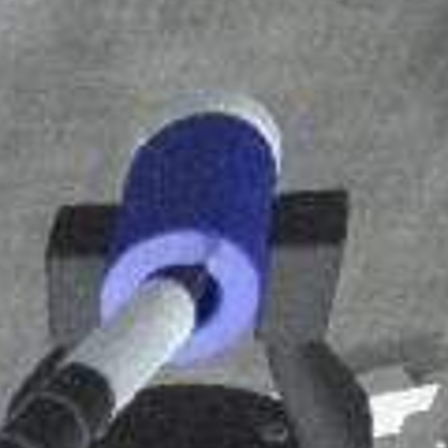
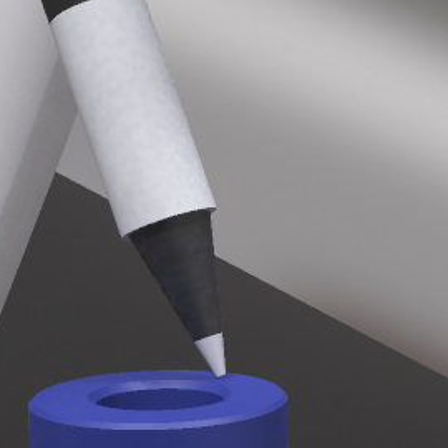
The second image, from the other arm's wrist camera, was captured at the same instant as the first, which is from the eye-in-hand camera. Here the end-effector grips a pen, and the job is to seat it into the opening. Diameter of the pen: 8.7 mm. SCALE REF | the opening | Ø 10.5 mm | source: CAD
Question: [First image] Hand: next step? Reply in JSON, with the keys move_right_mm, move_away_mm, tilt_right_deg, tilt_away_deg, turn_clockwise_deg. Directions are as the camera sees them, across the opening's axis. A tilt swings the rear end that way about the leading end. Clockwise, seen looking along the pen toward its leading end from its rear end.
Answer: {"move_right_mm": -3.4, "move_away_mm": 6.8, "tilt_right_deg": 20, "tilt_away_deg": 7, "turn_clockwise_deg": 0}
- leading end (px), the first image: (212, 258)
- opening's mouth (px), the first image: (177, 301)
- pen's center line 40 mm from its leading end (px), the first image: (54, 424)
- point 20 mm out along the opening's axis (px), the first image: (158, 402)
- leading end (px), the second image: (221, 375)
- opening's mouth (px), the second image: (160, 394)
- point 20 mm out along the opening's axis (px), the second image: (158, 152)
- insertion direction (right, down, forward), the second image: [-0.02, 0.99, 0.12]
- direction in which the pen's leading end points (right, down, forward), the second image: [0.32, 0.95, -0.02]
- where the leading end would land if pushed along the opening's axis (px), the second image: (221, 378)
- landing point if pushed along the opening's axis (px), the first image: (212, 256)

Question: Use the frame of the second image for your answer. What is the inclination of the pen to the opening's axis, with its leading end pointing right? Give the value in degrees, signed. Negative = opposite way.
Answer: 18
